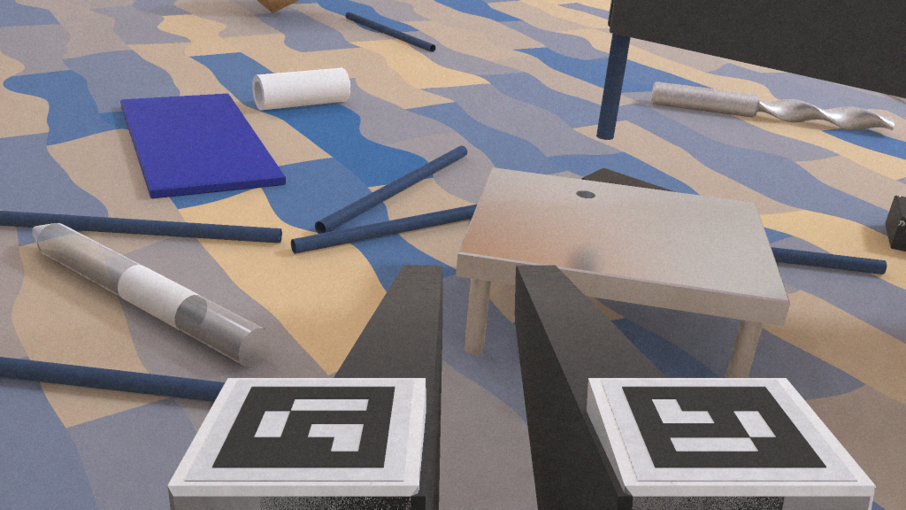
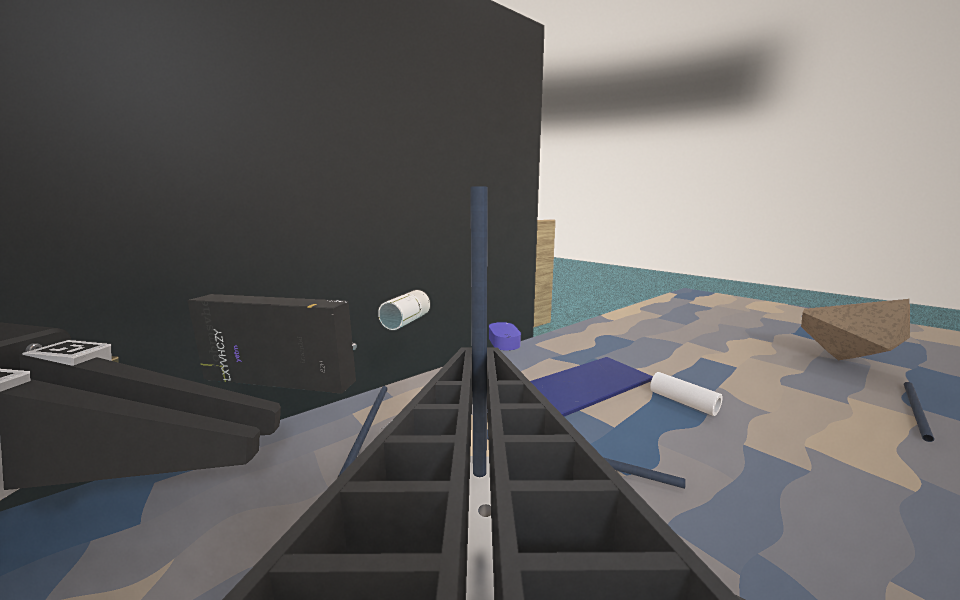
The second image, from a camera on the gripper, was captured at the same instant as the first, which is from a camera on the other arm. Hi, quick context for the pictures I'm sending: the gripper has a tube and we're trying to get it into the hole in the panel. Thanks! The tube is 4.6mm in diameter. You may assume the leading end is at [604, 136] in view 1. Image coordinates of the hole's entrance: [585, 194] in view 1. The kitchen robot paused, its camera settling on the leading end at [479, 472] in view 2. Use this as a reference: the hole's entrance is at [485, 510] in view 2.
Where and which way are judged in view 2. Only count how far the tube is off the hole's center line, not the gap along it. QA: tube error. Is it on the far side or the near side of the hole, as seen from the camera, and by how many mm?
Near side, 2 mm
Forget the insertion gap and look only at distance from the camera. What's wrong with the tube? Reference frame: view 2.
Too close to the camera.
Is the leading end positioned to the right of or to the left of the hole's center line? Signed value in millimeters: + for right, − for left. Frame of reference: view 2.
-2
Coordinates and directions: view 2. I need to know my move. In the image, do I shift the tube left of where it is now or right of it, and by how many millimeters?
Right of it, 2 mm
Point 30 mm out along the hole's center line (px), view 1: [602, 89]
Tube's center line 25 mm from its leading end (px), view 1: [620, 42]
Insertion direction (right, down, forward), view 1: [-0.07, 0.88, 0.46]
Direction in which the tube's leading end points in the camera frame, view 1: [-0.07, 0.88, 0.46]
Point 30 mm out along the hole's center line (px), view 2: [485, 435]
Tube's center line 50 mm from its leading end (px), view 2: [479, 328]
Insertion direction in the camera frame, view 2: [0.00, 0.97, 0.24]
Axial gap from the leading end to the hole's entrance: 18 mm
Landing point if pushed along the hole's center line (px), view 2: [479, 516]
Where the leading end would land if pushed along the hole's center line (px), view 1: [594, 198]
